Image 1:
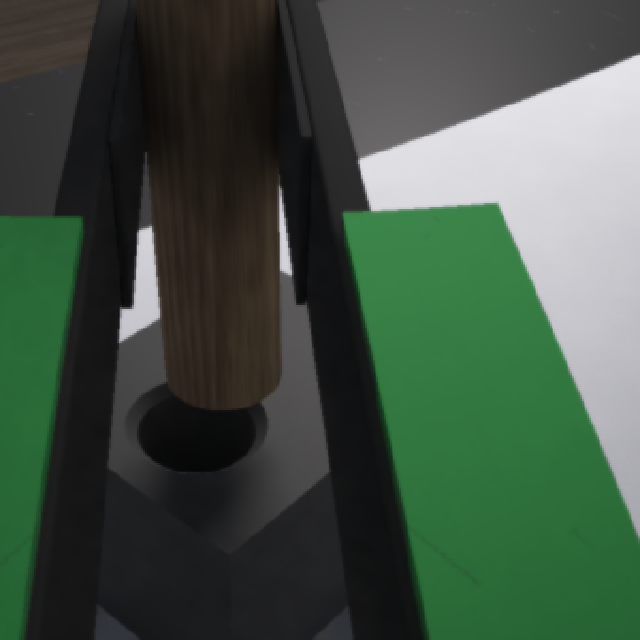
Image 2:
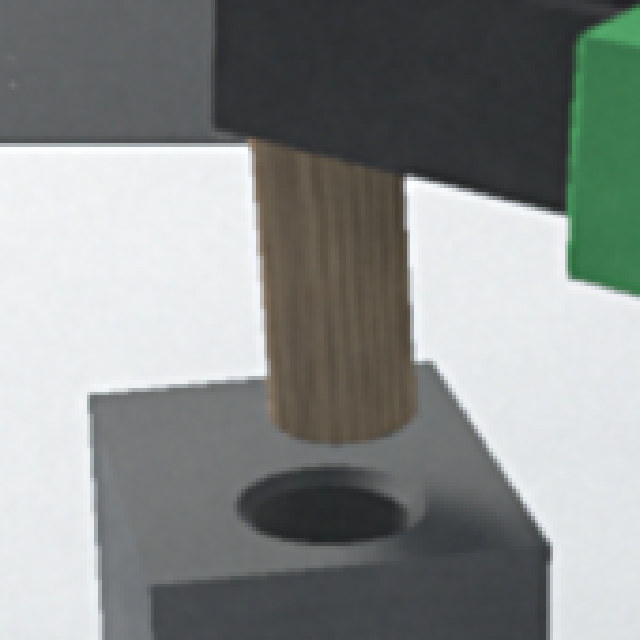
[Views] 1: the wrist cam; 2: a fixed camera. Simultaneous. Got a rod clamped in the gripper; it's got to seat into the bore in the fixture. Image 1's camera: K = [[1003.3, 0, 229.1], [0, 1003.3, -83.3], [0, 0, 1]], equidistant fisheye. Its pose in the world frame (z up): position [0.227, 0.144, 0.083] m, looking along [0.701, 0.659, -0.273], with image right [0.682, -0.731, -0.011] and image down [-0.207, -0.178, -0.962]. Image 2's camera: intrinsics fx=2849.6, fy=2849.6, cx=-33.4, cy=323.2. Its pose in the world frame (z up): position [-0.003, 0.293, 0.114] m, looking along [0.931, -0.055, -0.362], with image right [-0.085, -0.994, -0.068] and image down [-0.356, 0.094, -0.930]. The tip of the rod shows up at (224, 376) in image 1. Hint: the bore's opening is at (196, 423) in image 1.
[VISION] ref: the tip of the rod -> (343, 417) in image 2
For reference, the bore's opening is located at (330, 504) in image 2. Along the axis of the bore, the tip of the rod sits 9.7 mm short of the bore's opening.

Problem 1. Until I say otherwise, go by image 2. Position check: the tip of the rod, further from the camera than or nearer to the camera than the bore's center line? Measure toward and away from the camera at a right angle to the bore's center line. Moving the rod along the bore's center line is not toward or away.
further
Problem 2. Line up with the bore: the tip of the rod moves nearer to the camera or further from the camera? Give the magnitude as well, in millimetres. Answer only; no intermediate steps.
4 mm nearer
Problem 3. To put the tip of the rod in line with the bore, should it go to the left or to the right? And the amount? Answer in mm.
2 mm left
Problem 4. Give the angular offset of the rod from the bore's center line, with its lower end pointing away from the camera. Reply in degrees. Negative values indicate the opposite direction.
0.3
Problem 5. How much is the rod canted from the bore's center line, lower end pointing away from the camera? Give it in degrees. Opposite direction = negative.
0.3
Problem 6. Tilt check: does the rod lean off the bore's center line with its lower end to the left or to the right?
right
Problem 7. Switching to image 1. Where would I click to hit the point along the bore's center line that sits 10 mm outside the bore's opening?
(194, 379)
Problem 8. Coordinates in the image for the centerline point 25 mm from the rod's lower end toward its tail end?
(217, 248)
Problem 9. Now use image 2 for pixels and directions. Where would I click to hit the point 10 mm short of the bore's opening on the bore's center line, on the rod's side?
(328, 429)
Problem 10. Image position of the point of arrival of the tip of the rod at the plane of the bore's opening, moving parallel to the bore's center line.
(345, 489)
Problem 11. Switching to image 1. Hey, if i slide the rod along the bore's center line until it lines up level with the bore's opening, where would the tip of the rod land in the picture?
(225, 419)
